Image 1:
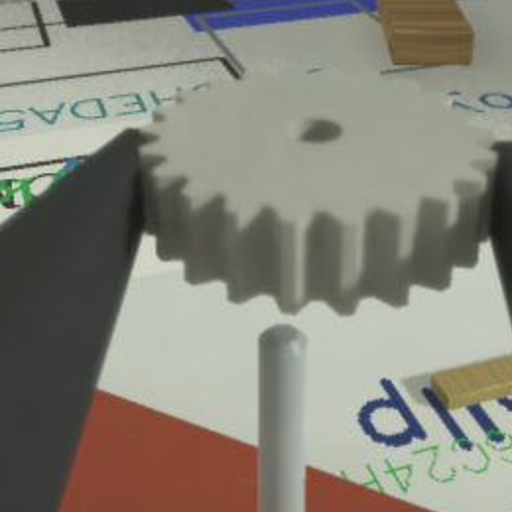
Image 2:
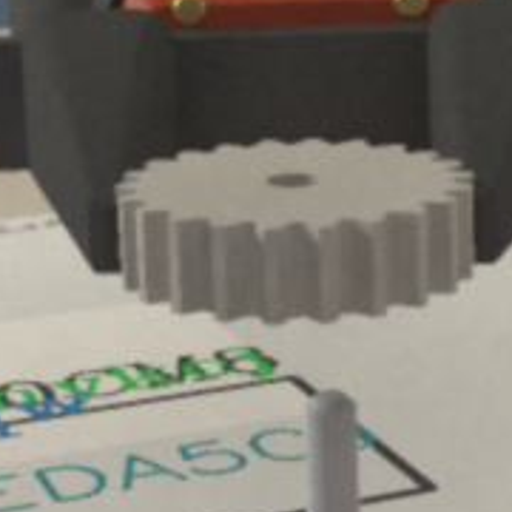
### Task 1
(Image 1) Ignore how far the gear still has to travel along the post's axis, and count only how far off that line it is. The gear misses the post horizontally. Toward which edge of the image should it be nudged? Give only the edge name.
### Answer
left
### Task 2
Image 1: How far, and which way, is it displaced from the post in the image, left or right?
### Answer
3.4 mm right
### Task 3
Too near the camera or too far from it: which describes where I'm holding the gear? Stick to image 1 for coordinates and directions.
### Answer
Too far from it.
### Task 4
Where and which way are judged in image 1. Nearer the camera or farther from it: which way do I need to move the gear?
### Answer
Nearer the camera.
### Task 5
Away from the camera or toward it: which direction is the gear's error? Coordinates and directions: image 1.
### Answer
Away from the camera.
